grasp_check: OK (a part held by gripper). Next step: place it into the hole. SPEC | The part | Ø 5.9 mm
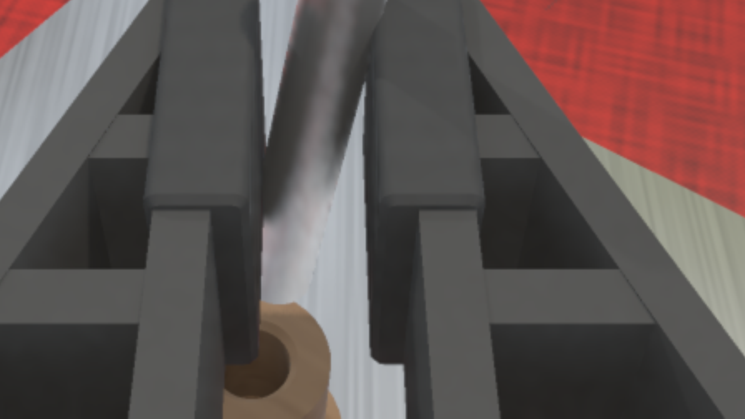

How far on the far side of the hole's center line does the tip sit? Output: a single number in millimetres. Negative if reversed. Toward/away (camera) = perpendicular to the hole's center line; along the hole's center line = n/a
+1.7
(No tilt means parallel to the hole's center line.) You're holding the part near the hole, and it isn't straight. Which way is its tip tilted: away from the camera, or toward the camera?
toward
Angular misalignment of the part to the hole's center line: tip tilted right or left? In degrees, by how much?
left, 7°
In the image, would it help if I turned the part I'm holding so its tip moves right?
Yes
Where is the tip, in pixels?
(275, 274)
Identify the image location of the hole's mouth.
(252, 359)
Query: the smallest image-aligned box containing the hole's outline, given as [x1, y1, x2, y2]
[213, 325, 290, 395]
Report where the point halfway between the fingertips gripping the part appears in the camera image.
(314, 64)
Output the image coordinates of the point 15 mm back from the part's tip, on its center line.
(305, 148)
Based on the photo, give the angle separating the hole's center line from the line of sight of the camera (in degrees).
30°
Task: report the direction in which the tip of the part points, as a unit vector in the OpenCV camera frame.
[-0.17, 0.78, 0.60]
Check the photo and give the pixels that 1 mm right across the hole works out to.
11.5
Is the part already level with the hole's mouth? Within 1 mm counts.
no
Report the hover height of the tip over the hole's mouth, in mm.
10.6 mm
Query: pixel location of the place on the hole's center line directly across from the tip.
(254, 291)
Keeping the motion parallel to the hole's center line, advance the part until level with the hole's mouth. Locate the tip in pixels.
(272, 343)
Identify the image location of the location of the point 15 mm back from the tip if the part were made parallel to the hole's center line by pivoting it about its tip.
(281, 159)
